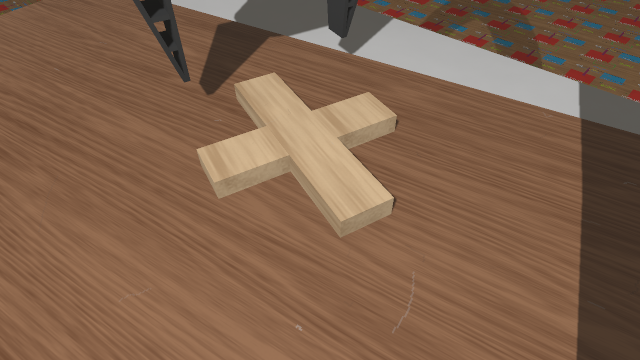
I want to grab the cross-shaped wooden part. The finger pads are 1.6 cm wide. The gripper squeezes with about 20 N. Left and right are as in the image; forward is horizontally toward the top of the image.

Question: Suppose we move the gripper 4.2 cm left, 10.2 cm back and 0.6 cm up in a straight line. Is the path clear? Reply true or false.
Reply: true
